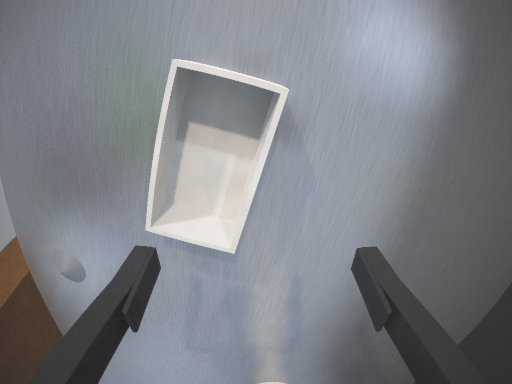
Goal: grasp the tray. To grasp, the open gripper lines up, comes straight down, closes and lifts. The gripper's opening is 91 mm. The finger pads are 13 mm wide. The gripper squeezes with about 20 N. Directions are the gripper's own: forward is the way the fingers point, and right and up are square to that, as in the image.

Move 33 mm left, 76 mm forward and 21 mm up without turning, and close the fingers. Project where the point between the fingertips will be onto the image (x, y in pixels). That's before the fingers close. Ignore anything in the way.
[206, 159]

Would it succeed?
Yes

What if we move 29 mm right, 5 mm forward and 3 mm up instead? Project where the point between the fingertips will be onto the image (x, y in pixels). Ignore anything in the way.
[319, 248]

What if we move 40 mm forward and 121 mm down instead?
[253, 332]

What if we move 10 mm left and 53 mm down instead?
[238, 327]

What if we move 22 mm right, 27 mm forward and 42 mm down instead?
[289, 281]

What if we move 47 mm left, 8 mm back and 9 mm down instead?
[155, 282]

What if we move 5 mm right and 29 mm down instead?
[264, 301]

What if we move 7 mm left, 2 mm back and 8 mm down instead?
[240, 276]
